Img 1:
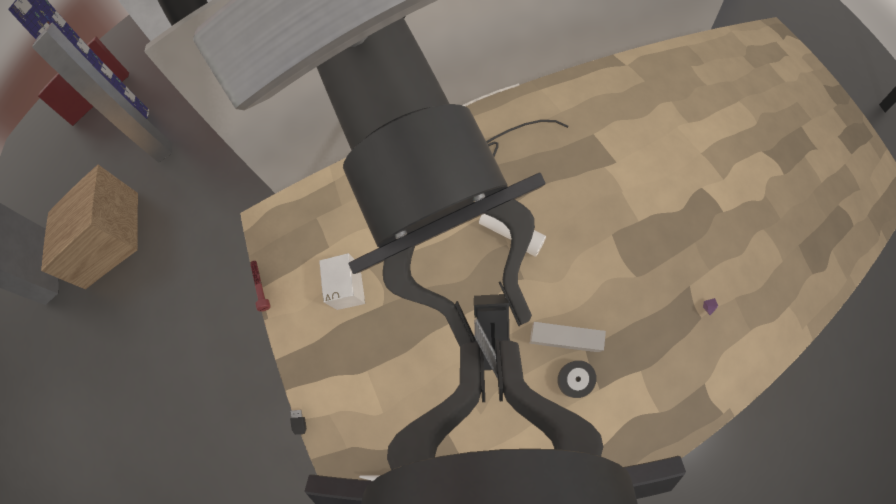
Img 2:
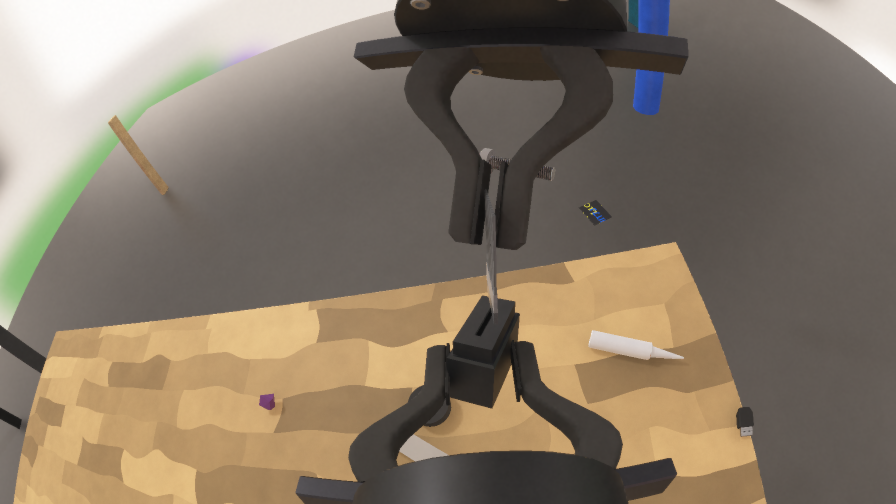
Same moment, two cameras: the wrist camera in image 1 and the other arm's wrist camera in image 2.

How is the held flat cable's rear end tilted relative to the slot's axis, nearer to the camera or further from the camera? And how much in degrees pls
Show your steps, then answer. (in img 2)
Tip at [492, 305]
30 mm back along its center line: [489, 209]
If it were straight, that would be at [494, 204]
The difference has a component of 4.3 px nearer to the camera
At about 1.34 px/mm, that's 4.3 / 1.34 = 3.2 mm
Its rear end leans asin(3.2 / 30) = 6° that way, so its tip points further from the camera
So: 6° nearer
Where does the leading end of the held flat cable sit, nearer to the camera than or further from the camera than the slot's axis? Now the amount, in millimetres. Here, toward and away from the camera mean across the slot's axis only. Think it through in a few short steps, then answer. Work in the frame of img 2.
Img 2: tip at [492, 305], slot at [486, 320]
Img 1: tip at [484, 335], slot at [493, 341]
Let g be the gap along the axis, d the offset away from img 2's camera, and s the offset to the right in img 2
s ≈ 1.6 mm
In img 2 it looks 4.1 mm out along the axis: 0.81 g + 0.59 d = 4.1
In img 1 it looks -2.8 mm out along the axis: 0.34 g + 0.92 d + 0.19 s = -2.8
Solving: g = 10.3 mm, d = -7.2 mm
So: 7.2 mm nearer
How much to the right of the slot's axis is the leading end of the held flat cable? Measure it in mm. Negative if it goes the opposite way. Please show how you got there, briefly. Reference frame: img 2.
Tip at [492, 305], slot at [486, 320]
Gap along the axis ≈ 10.4 mm
Pushed straight in, it lands at [491, 334]
Its miss has a component of 5.1 px to the right
Scale that way ≈ 3.27 px/mm
Offset = 5.1 / 3.27 = 1.6 mm
So: 1.6
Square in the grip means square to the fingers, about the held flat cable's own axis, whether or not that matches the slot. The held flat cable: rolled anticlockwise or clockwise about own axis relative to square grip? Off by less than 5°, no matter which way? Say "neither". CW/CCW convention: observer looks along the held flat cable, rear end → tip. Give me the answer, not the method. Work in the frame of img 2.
Anticlockwise
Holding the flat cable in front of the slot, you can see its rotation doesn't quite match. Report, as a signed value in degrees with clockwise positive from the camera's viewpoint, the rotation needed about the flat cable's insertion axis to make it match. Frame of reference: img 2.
+25 degrees
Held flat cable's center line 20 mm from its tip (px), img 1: [485, 347]
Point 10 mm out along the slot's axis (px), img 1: [494, 349]
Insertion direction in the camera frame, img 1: [0.07, -0.12, 0.99]
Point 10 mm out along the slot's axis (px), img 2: [487, 293]
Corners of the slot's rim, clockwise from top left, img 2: [492, 306], [496, 306], [480, 335], [475, 334]
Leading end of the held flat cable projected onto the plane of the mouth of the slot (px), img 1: [483, 327]
